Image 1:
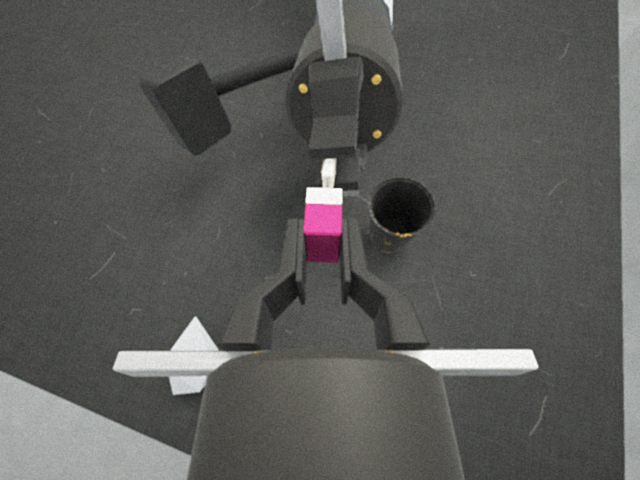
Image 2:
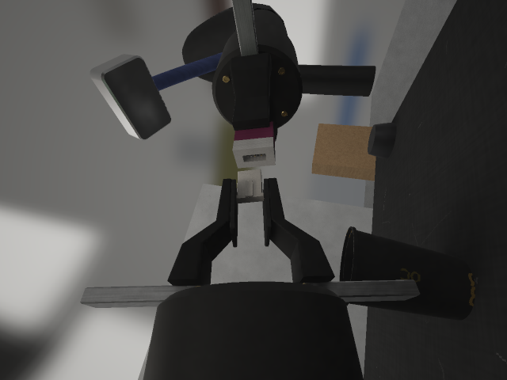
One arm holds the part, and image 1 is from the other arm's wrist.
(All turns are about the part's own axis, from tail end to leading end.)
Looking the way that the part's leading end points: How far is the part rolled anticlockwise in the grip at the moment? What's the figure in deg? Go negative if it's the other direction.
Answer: 8

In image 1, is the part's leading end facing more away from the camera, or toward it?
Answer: toward

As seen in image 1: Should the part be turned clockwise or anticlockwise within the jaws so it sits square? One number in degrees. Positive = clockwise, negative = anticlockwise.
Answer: -8

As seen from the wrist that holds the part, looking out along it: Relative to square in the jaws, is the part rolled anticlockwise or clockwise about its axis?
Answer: anticlockwise
